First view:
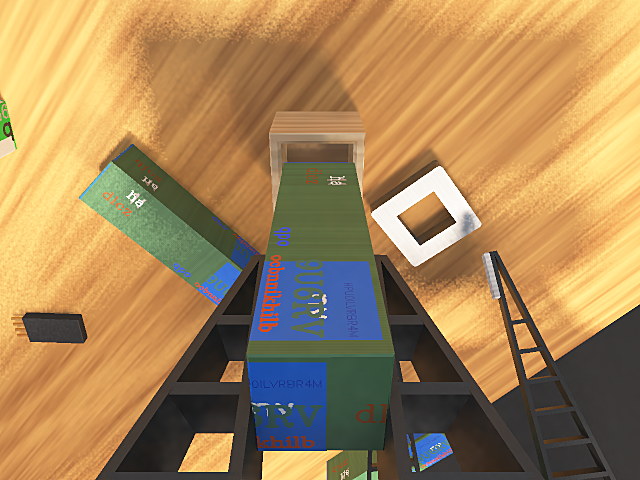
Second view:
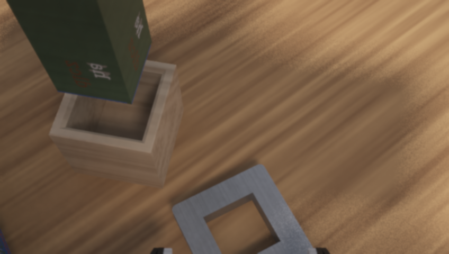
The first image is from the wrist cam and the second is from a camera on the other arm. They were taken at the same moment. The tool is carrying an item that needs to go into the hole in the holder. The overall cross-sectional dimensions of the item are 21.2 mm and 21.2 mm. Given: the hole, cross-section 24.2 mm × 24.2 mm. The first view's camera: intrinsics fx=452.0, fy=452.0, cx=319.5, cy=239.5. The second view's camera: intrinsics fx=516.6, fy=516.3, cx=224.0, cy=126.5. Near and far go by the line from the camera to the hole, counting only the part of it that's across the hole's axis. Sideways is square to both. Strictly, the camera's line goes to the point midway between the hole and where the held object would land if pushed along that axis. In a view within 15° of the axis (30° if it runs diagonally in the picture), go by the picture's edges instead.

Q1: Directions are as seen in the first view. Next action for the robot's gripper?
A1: It's lined up and straight, so push it straight in.
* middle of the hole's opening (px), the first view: x=317, y=178
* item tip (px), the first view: x=319, y=194
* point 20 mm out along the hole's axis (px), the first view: x=317, y=202
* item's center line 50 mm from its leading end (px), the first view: x=319, y=286
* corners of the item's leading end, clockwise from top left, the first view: x=284, y=162, x=354, y=161, x=351, y=224, x=286, y=224
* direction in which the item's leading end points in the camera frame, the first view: [0.00, -0.48, 0.87]
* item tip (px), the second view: x=106, y=66
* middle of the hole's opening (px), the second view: x=114, y=98
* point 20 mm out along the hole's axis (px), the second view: x=99, y=61
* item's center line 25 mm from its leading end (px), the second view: x=84, y=8
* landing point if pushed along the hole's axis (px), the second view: x=117, y=95
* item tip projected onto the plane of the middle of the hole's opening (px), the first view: x=319, y=176
